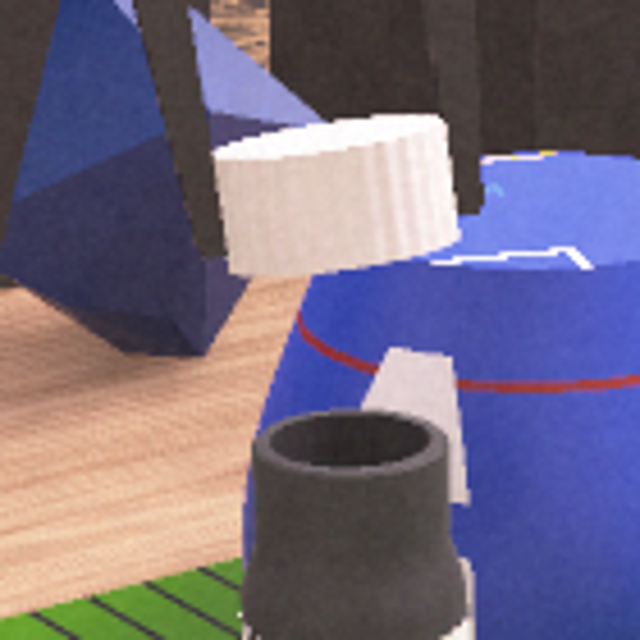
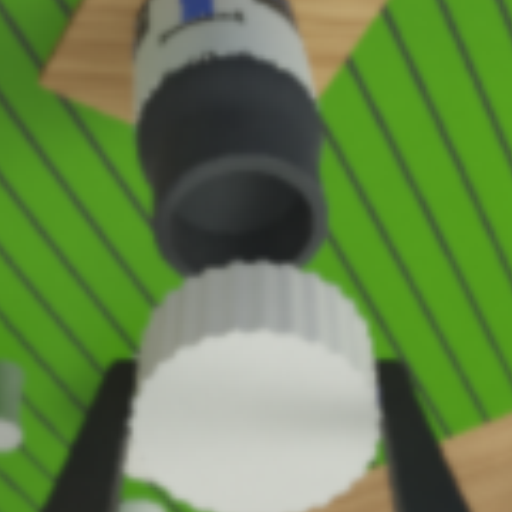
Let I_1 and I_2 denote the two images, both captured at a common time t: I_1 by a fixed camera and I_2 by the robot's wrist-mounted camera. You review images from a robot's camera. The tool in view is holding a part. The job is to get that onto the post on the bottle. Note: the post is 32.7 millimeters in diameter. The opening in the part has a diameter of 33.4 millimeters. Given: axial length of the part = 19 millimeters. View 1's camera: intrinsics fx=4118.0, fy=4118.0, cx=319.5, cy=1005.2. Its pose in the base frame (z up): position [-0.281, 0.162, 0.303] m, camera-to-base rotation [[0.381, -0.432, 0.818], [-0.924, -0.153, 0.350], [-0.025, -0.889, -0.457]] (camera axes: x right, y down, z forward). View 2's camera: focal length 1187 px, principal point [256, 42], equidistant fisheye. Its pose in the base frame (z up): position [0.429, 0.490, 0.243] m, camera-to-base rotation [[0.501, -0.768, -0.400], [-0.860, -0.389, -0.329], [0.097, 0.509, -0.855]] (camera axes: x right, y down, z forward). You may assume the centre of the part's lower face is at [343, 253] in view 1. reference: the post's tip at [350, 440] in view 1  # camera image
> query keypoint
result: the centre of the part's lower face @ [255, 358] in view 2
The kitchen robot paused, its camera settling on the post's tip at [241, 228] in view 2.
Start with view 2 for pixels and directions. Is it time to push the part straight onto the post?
Not yet. Swing the part's back end 5° to the right and 10° further from the camera, pivoting on its leading end. Move the part 0.6 mm to the right and 1.0 mm nearer to the camera. Then guide it straight on.

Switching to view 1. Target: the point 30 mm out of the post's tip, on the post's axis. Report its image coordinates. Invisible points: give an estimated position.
[346, 263]

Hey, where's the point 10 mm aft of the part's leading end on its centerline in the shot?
[335, 190]

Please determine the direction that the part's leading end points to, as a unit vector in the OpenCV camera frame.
[0.14, 0.94, 0.32]

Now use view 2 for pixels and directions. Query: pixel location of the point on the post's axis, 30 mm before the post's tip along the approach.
[257, 344]

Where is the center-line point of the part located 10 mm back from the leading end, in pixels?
[255, 396]

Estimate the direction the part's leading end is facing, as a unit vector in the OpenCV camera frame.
[0.00, -0.36, 0.93]

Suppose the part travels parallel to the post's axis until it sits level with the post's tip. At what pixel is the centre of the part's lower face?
[239, 233]

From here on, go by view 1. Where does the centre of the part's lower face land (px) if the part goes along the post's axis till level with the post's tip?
[348, 442]

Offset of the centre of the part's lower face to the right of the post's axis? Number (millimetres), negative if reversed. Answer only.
-0.3
